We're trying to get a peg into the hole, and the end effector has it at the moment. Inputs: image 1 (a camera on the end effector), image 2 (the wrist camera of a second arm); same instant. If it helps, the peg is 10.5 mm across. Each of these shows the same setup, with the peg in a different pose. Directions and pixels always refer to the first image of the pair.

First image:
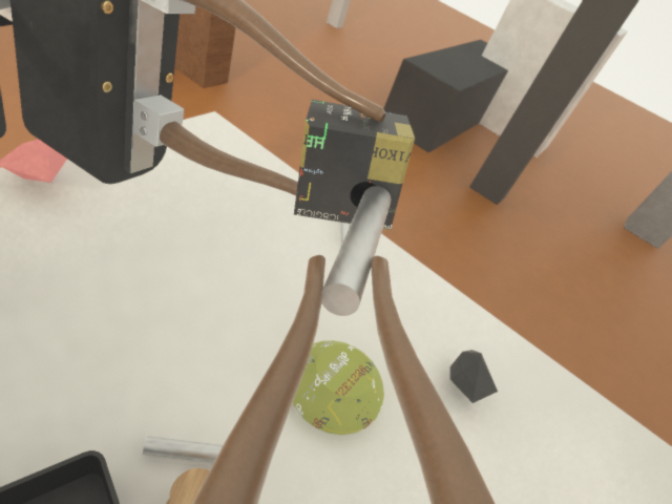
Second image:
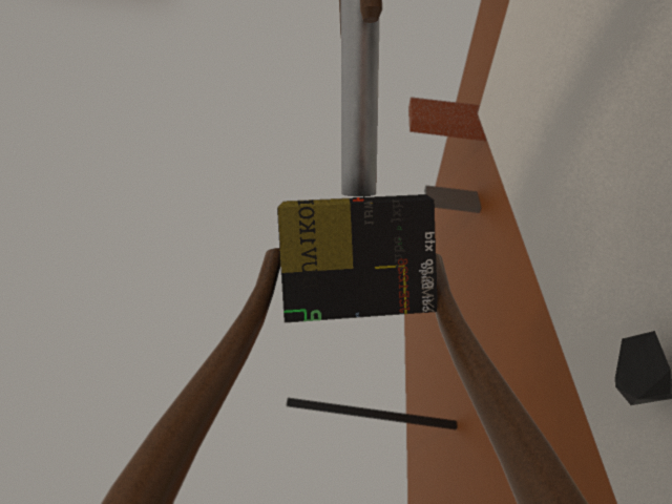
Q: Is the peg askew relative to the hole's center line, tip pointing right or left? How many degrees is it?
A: right, 11°
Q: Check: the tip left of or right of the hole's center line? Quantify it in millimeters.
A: right, 4.2 mm
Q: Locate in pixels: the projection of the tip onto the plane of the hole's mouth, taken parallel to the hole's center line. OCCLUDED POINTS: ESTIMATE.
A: [376, 197]
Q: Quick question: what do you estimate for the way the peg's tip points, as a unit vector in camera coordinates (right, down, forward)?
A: [0.23, -0.51, 0.83]
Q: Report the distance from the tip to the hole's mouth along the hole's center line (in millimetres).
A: 1.7 mm

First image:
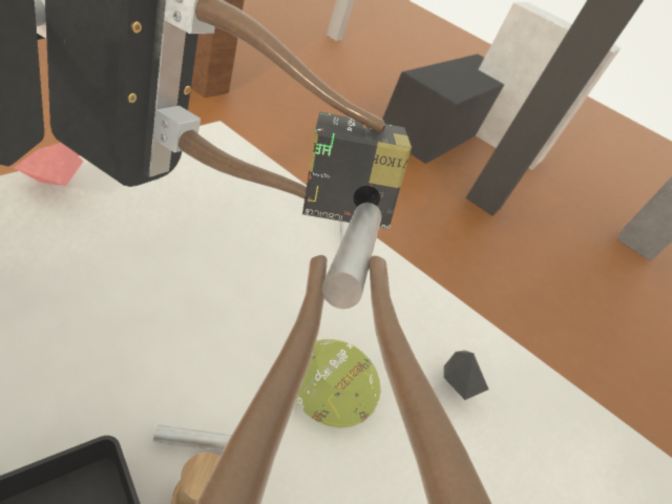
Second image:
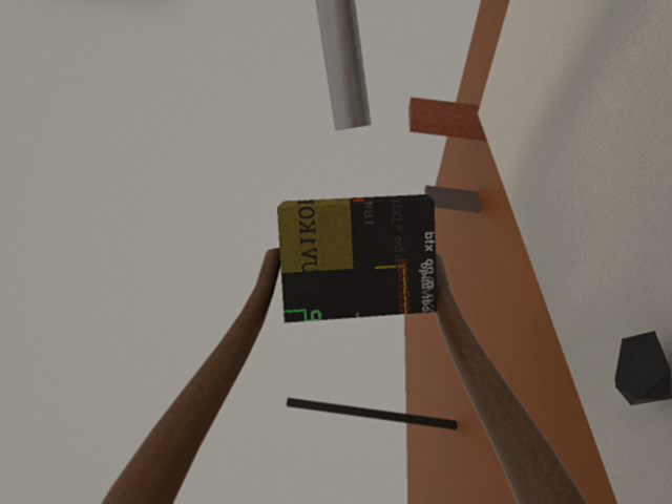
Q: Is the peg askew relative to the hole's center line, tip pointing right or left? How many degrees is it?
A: right, 7°
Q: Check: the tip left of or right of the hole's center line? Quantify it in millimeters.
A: left, 0.1 mm
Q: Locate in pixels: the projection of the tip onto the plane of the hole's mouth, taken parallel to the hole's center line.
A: [366, 194]
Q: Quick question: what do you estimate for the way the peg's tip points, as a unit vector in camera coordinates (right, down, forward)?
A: [0.17, -0.38, 0.91]
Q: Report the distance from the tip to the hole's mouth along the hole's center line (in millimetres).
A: 20.4 mm

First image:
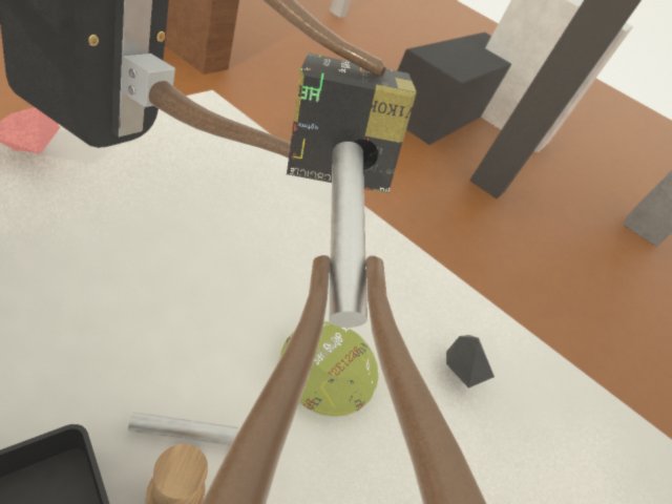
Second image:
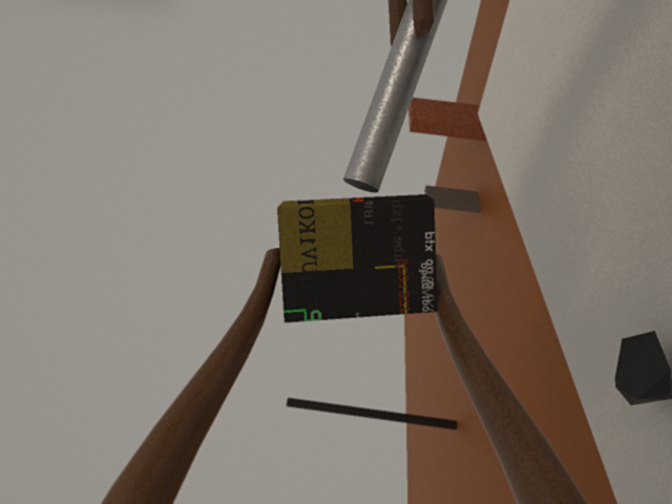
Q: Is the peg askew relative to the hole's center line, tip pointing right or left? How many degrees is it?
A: left, 1°
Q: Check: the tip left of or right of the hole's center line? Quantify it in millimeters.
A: left, 5.1 mm
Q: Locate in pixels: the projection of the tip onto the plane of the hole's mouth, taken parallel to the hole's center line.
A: [347, 149]
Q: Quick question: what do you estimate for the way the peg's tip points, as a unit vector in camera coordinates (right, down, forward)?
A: [0.01, -0.84, 0.54]
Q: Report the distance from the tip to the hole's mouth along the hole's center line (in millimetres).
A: 3.6 mm

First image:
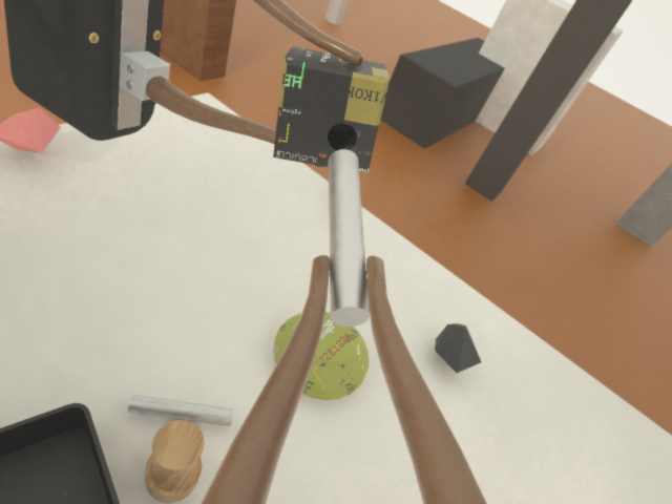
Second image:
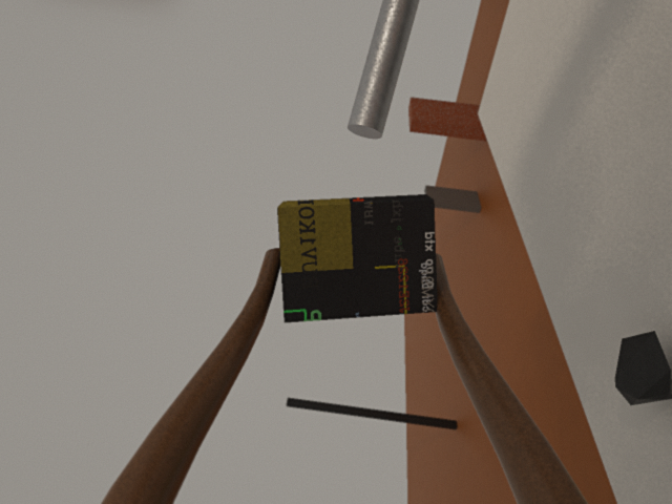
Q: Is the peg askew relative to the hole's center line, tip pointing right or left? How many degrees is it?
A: left, 3°
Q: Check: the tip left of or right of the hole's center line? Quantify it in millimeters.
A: right, 0.8 mm
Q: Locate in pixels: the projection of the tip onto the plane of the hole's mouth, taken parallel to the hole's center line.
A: [344, 142]
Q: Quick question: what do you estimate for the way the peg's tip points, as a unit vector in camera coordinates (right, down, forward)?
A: [-0.02, -0.79, 0.61]
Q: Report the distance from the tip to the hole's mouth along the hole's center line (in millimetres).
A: 19.4 mm
